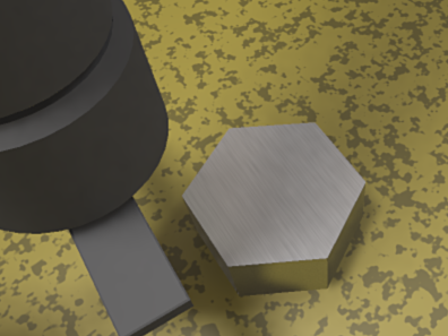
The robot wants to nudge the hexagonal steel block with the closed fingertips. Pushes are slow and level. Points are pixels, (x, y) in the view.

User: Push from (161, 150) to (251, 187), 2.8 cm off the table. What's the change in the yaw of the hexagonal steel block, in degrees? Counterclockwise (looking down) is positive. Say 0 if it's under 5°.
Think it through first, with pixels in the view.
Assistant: In the view, it goes mostly right.
The center of mass is at (277, 207). Projected to the push's height, it's at (276, 197).
The push's line passes through the center of mass.
Pushing right, through the center of mass, slides it with almost no turn.
Answer: 0
